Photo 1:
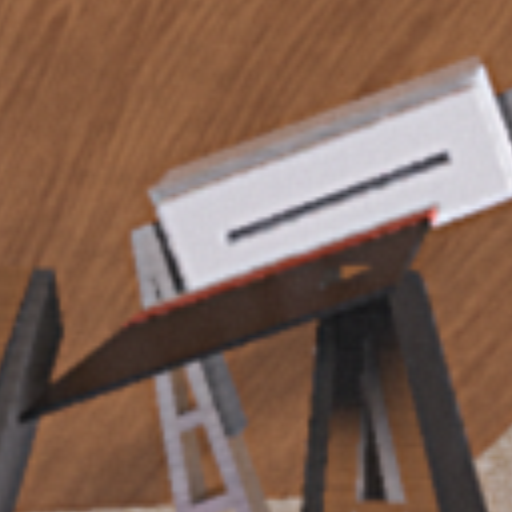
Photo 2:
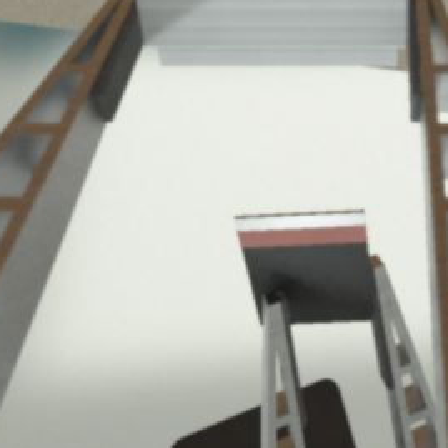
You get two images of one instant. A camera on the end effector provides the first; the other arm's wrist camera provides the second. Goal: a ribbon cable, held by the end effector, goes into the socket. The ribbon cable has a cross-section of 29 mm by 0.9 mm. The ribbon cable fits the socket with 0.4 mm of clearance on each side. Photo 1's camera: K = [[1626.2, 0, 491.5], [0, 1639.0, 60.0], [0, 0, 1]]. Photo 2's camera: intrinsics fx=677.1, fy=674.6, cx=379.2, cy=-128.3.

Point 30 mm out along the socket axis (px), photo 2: (292, 160)

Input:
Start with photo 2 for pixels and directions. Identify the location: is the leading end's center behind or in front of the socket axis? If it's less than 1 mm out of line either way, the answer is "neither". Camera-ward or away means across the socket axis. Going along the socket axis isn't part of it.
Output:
Behind

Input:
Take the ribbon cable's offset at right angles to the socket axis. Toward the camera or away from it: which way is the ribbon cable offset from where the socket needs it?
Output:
Away
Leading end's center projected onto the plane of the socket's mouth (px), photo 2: (286, 33)
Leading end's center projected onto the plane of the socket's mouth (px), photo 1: (327, 178)
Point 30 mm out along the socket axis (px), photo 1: (320, 244)

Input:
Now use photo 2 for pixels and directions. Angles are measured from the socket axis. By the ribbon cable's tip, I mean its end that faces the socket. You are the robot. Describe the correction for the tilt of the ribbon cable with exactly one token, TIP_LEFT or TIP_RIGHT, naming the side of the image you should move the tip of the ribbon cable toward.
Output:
TIP_RIGHT
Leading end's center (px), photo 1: (294, 257)

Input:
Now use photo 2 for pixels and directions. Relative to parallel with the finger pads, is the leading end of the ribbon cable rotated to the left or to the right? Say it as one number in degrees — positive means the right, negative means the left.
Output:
-4.5
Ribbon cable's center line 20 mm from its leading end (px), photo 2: (309, 269)
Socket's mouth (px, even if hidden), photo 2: (283, 42)
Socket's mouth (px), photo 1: (336, 197)
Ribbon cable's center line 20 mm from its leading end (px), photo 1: (255, 297)
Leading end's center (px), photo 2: (299, 214)
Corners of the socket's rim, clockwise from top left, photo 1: (221, 234), (446, 149), (450, 162), (226, 246)

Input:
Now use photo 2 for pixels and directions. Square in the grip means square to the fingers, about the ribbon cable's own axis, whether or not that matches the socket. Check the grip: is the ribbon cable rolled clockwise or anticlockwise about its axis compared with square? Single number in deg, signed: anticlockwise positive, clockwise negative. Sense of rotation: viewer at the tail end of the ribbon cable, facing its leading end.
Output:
20.4

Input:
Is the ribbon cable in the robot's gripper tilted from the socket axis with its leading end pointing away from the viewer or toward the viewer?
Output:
Toward

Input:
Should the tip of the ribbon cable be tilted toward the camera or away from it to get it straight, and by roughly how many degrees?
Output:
Away from the camera, 2.7°
